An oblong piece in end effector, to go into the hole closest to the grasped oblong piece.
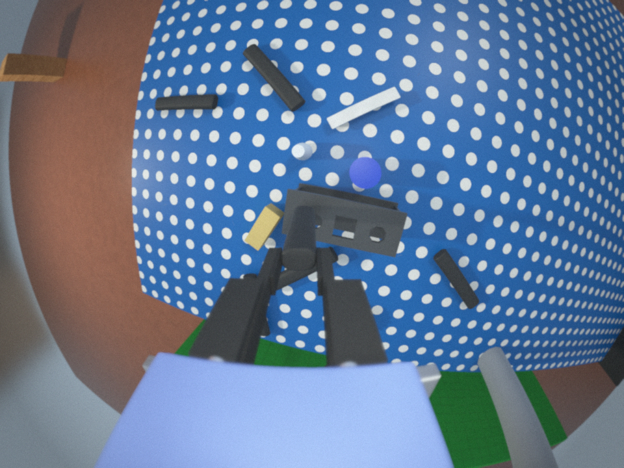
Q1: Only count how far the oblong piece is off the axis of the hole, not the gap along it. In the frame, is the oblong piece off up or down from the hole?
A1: up
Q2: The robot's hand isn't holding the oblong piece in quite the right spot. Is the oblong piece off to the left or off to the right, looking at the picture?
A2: It's off to the left.
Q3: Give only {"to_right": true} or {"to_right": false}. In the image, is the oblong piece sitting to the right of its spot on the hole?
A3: {"to_right": false}
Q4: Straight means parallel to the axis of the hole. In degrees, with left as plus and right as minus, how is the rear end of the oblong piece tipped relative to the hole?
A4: -9.6°
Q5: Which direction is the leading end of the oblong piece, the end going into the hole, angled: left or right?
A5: left
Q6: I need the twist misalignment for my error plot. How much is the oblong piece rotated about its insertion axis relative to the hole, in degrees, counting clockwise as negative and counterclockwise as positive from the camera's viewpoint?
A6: 9.1°
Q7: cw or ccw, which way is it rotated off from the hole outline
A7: ccw
